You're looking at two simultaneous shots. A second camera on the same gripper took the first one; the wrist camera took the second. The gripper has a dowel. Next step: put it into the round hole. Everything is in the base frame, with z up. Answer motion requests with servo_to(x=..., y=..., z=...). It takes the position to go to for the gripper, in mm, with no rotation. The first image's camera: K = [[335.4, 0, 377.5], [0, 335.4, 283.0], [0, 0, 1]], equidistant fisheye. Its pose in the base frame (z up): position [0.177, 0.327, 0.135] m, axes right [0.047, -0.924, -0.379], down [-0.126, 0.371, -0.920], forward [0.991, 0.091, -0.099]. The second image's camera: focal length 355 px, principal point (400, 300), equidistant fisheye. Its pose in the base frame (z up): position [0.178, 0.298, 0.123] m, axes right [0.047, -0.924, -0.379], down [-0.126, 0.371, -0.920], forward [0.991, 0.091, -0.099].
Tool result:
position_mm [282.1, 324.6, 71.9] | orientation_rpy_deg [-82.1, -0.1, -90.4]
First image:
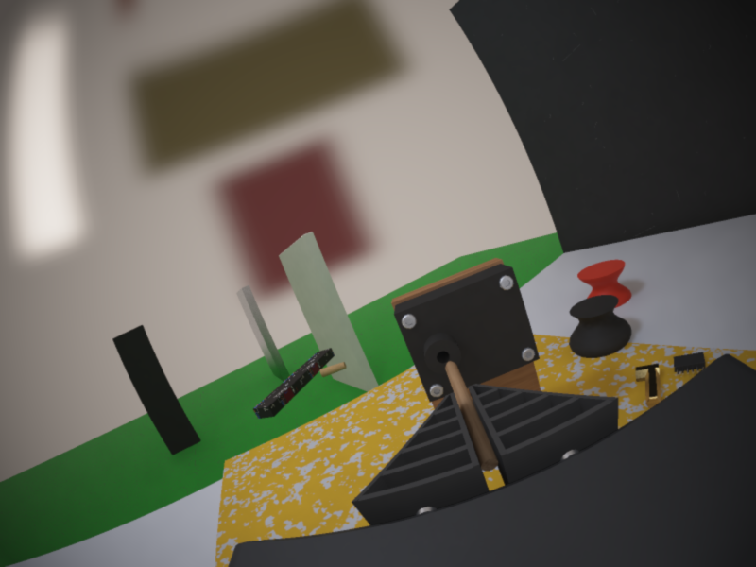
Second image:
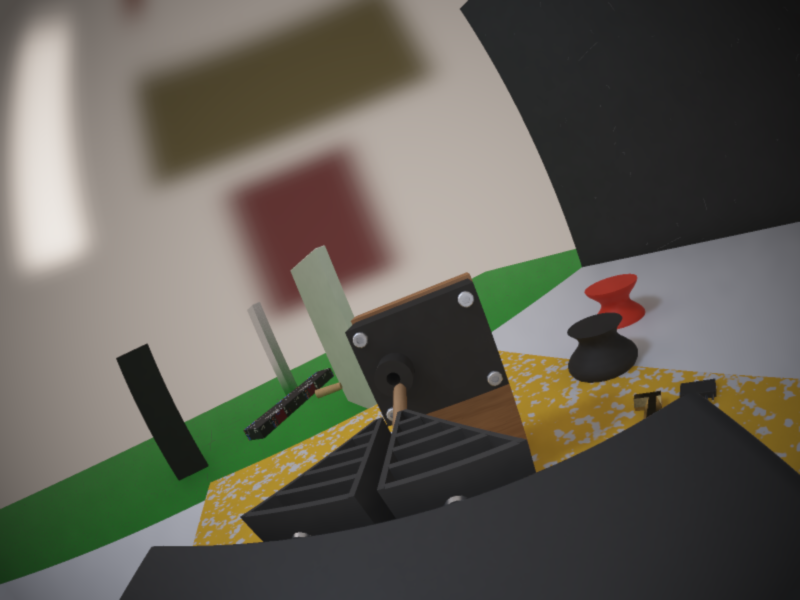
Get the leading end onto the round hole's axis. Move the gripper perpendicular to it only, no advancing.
servo_to(x=282.2, y=326.3, z=75.5)
